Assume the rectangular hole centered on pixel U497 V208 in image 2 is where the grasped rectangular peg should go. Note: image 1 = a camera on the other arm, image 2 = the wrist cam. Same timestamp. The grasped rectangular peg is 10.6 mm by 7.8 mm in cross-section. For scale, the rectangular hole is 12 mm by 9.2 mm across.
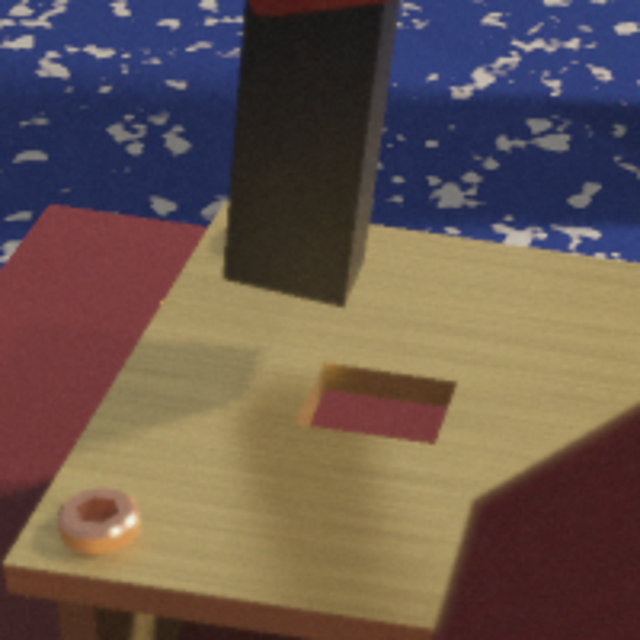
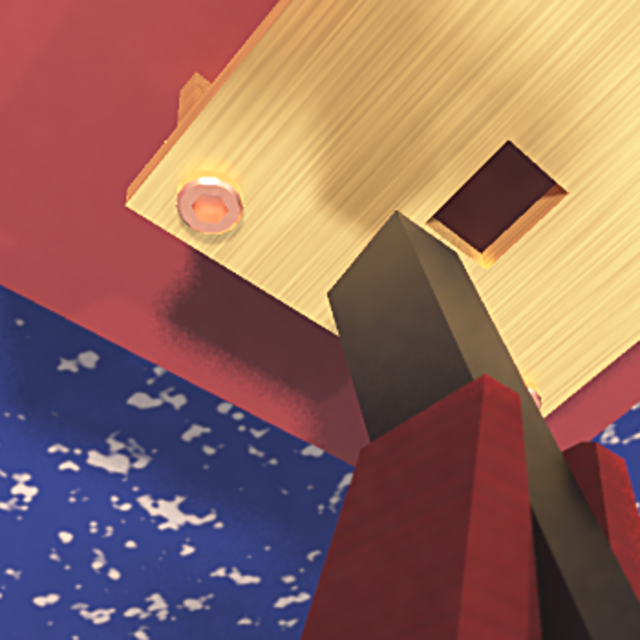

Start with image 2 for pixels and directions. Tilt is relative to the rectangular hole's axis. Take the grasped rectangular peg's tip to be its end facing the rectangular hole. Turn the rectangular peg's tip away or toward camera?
toward

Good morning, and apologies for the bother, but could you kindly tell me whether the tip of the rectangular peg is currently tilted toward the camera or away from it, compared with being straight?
Away

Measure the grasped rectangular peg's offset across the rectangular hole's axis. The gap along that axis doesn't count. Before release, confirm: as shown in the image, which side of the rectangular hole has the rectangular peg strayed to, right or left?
Left

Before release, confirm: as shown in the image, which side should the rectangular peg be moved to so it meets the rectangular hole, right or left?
Right

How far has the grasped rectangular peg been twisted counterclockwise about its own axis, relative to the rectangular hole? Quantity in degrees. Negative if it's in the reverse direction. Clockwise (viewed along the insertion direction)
2
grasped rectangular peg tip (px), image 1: (294, 269)
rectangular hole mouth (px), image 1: (378, 402)
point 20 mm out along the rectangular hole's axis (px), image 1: (376, 203)
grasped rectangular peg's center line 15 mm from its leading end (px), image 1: (311, 121)
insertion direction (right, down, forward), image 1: [-0.10, 0.78, 0.62]
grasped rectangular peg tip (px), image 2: (392, 273)
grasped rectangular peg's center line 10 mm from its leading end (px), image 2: (415, 329)
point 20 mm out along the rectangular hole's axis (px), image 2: (540, 330)
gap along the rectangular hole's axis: 0.8 cm
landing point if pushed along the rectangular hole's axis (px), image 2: (383, 229)
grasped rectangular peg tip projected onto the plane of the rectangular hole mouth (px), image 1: (297, 339)
